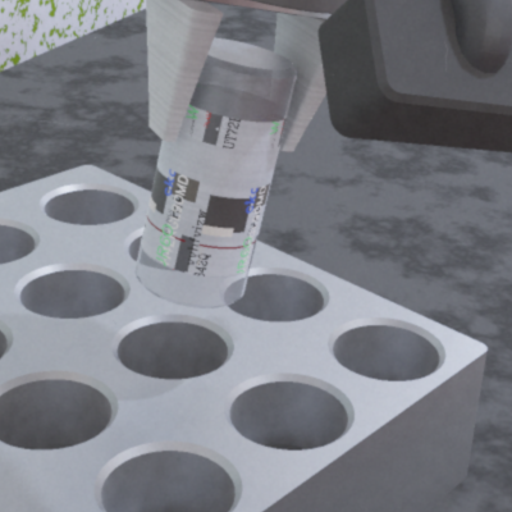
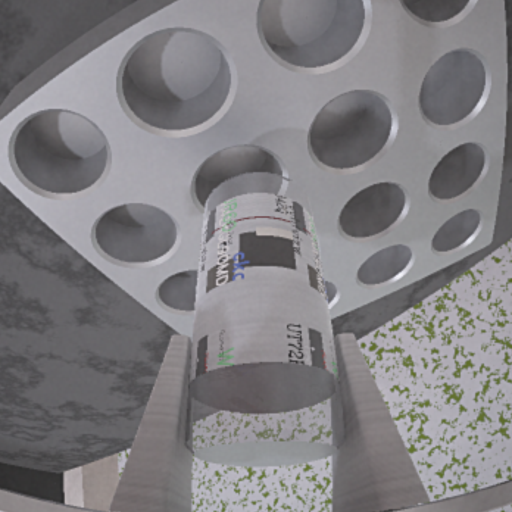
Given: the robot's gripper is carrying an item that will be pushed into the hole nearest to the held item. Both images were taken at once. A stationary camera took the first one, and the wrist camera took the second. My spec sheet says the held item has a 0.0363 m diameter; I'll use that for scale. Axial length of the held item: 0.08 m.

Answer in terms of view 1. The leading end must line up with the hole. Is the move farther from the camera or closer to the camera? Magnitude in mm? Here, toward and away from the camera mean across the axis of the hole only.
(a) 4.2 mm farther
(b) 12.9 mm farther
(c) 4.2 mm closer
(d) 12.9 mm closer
b
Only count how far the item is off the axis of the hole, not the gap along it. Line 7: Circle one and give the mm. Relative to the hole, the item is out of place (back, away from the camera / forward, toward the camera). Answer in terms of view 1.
Forward, toward the camera, 12.9 mm
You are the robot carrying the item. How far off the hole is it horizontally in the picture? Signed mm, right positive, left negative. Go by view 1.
+4.5 mm
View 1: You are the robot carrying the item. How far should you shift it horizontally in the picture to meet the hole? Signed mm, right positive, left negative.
-4.5 mm
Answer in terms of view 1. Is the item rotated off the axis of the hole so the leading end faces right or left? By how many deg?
10 deg left
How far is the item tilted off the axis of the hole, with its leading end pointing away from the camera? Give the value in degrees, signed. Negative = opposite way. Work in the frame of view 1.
-5
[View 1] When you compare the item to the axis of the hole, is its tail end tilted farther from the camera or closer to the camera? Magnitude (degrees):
5 deg farther
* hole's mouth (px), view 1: (173, 345)
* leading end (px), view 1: (188, 285)
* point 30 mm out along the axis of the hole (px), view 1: (175, 269)
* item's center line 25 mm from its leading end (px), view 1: (204, 215)
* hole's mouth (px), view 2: (240, 187)
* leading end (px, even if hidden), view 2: (257, 210)
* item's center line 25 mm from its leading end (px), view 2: (260, 268)
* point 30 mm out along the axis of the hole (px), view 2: (254, 236)
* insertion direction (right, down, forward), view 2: [-0.19, -0.71, 0.67]
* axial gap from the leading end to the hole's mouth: 31.1 mm
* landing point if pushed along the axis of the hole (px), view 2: (241, 160)
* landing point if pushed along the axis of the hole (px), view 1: (185, 365)
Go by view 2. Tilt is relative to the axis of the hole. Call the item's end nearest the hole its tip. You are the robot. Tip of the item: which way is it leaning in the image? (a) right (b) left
a
